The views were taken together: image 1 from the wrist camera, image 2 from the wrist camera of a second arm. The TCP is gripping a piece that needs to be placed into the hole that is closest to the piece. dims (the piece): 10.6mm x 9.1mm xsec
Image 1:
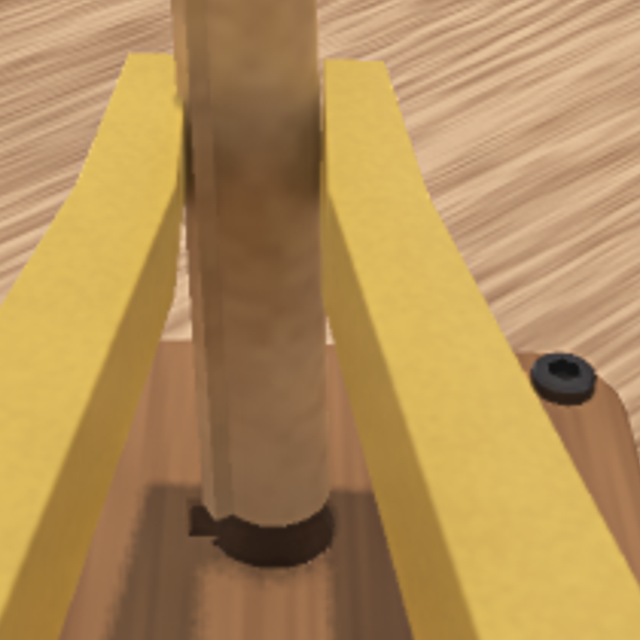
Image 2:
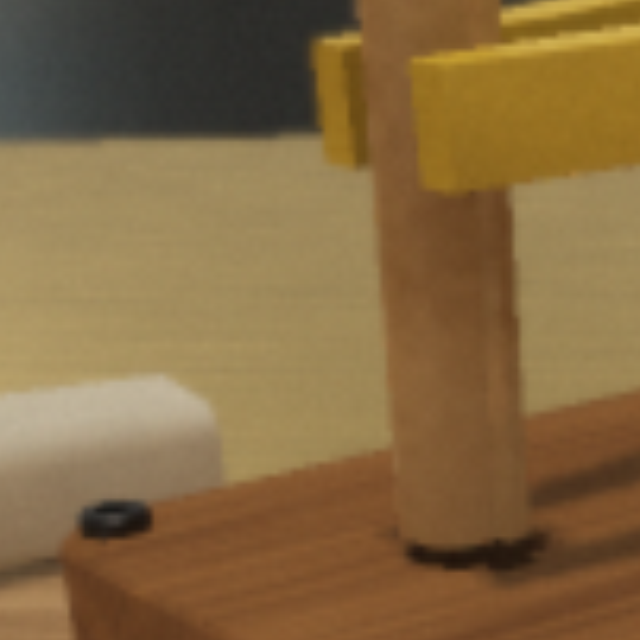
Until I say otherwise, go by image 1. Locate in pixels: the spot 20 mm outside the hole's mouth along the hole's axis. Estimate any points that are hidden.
[279, 317]

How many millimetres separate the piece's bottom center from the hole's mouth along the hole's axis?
1.8 mm

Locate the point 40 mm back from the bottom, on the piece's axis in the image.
[256, 58]

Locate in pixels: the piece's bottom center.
[275, 489]

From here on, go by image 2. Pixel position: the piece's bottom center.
[457, 528]

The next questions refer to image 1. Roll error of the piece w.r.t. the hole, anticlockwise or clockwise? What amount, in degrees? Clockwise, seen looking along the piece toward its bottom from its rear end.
Anticlockwise, 28°

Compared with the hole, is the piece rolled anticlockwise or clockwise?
Anticlockwise

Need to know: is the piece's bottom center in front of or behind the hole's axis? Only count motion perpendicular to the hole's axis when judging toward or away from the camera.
Behind

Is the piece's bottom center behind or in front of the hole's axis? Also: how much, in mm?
Behind, 1.6 mm

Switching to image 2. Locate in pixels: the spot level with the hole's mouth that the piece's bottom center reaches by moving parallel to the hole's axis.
[459, 550]

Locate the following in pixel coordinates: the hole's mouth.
[477, 546]

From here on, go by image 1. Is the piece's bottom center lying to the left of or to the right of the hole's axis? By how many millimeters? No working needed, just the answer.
Right, 0.2 mm

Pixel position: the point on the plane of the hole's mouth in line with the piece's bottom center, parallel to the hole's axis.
[274, 506]

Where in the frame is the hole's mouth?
[271, 519]

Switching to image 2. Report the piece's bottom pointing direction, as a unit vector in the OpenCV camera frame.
[0.01, 0.91, 0.42]

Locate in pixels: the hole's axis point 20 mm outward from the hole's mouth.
[452, 298]

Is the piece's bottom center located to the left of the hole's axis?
Yes

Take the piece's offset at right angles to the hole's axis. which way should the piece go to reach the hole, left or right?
right
